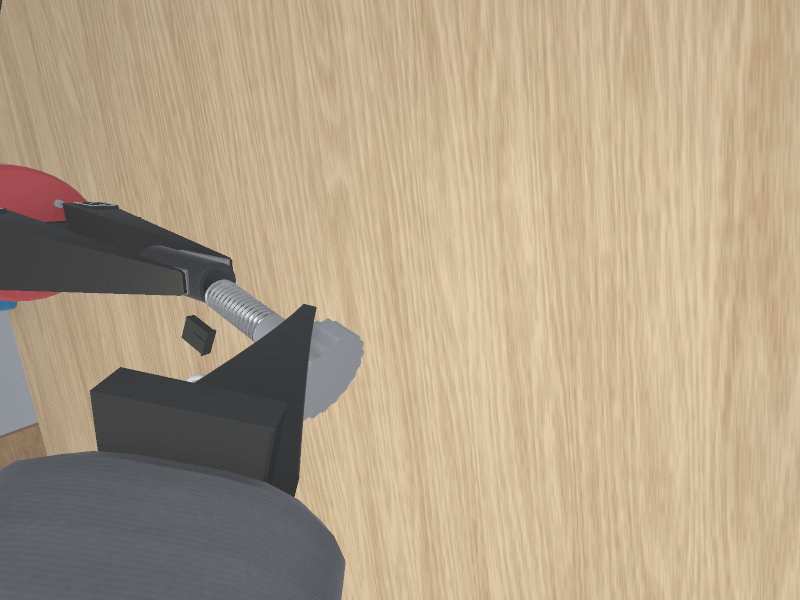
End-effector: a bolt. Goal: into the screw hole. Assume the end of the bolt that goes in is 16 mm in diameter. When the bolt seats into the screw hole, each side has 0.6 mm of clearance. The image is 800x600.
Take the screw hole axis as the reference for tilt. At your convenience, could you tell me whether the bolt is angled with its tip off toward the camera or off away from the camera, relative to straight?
Away
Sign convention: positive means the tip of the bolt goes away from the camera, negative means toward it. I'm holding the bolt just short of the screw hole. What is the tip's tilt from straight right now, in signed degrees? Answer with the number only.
4
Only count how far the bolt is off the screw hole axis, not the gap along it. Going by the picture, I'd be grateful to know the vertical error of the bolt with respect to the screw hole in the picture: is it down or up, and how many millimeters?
Down, 4.2 mm
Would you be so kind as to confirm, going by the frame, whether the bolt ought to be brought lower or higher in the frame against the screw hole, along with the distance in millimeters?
Higher, 4.2 mm
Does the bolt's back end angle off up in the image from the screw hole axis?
No
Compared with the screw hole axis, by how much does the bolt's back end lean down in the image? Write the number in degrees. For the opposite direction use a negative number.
13
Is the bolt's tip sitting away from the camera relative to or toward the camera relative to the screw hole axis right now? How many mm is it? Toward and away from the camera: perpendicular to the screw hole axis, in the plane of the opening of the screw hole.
Toward, 7.1 mm
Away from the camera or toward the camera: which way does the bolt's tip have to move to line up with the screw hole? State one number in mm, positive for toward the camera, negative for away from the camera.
-7.1
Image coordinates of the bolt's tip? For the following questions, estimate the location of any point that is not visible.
[220, 293]
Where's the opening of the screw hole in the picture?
[218, 284]
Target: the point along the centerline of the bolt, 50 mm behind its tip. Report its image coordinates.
[288, 344]
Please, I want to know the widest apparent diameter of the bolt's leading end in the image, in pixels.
32 px
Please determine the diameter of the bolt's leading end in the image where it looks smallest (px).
23 px
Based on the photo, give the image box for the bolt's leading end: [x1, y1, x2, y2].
[205, 280, 234, 306]
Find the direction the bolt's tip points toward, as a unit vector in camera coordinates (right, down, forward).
[-0.80, -0.44, 0.40]
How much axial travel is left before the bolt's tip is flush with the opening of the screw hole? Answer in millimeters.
10.9 mm
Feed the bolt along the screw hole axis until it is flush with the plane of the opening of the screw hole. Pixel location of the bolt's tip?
[204, 288]
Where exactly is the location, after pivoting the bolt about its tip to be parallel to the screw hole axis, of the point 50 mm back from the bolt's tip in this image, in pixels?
[304, 320]
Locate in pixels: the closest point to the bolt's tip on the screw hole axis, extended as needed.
[234, 288]
